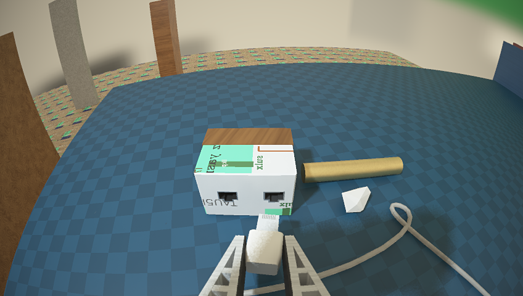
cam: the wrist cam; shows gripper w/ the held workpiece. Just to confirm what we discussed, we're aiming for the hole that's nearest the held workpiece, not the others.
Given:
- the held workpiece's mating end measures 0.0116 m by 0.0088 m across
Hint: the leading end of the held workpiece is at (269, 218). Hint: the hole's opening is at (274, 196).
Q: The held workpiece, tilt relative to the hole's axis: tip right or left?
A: right
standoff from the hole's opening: 20 mm
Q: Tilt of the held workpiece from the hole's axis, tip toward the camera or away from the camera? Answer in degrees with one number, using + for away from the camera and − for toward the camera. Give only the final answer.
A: +9.9
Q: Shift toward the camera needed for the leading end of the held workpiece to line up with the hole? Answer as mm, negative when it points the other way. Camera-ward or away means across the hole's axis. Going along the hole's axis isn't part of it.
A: -4
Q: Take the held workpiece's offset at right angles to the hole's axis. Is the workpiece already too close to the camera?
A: Yes
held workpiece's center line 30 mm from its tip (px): (262, 260)
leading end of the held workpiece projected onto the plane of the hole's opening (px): (268, 192)
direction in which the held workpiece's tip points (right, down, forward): [0.12, -0.47, 0.87]
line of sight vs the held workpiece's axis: 45.8 degrees
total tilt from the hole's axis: 11.7 degrees
